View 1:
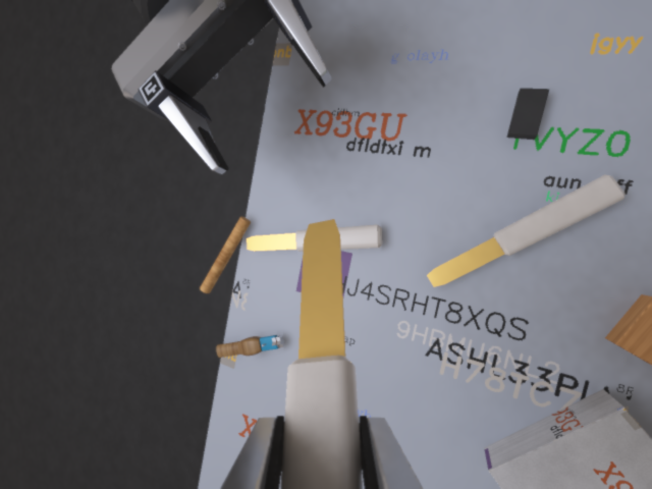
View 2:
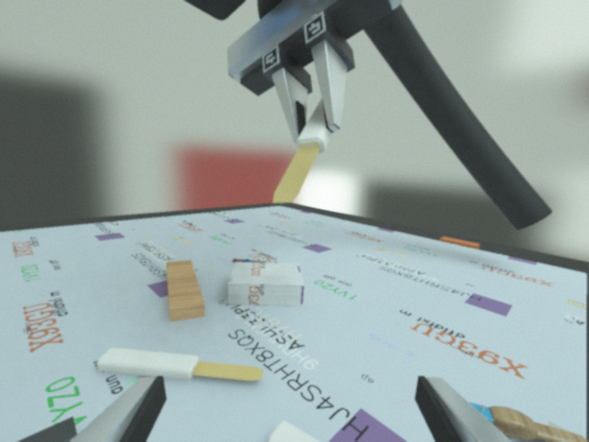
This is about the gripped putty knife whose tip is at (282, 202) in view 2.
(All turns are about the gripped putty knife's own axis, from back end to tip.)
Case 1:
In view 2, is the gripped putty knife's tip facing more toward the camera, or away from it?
Toward
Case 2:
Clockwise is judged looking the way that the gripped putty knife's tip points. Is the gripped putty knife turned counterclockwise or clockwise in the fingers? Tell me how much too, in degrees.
Counterclockwise, 17°
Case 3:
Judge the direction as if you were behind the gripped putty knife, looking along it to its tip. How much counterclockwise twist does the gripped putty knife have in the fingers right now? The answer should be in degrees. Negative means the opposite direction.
17
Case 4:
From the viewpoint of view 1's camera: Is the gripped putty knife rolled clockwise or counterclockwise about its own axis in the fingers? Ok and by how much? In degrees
Counterclockwise, 17°
